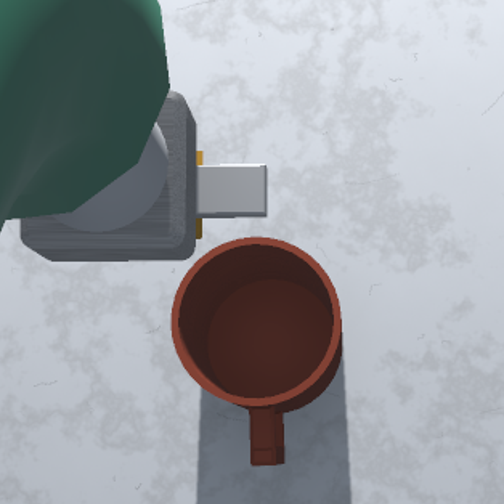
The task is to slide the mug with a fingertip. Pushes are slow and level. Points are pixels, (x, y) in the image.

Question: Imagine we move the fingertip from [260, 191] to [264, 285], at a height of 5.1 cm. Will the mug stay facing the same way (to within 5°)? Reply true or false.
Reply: true
